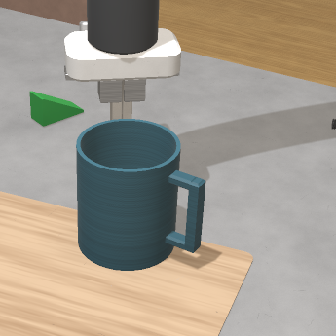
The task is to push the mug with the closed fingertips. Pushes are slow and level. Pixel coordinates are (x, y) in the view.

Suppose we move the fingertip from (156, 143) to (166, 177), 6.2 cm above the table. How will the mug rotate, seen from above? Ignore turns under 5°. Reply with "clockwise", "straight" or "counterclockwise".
clockwise
